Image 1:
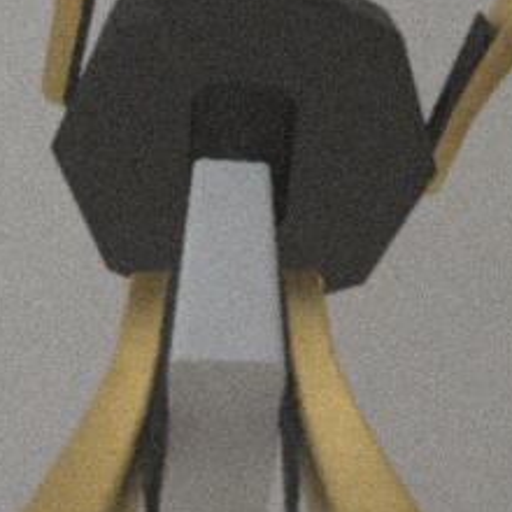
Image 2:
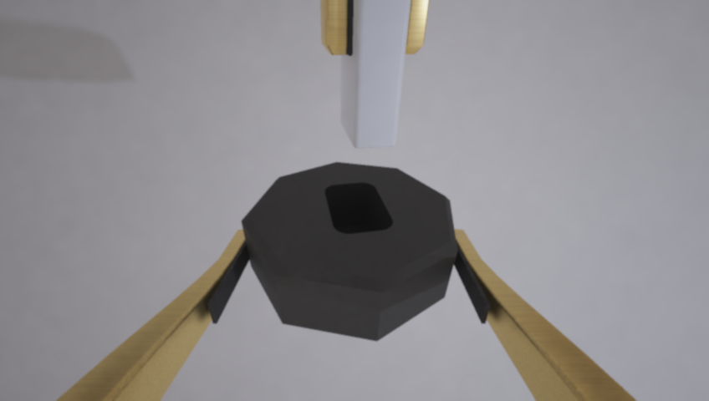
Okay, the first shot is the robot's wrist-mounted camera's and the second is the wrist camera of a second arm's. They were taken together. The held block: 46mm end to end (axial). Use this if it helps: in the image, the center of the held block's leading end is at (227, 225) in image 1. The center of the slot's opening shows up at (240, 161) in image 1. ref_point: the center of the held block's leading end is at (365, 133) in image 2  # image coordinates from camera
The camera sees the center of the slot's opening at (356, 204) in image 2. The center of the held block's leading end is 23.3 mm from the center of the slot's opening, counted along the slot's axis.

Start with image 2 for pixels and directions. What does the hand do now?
It's lined up and straight, so guide it straight in.

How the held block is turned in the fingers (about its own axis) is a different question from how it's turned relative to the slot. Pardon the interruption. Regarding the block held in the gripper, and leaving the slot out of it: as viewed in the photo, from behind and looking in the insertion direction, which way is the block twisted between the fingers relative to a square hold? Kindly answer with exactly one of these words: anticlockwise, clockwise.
clockwise
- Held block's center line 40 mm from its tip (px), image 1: (222, 407)
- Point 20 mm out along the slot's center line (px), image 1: (241, 215)
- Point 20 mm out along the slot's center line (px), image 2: (358, 145)
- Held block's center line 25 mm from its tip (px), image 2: (370, 28)
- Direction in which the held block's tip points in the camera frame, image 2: [-0.03, 0.84, 0.54]
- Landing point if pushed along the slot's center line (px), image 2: (362, 204)
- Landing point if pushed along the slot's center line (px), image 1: (229, 161)

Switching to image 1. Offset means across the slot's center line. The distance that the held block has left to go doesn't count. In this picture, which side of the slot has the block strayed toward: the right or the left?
It has strayed toward the left.

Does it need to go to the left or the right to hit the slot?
right
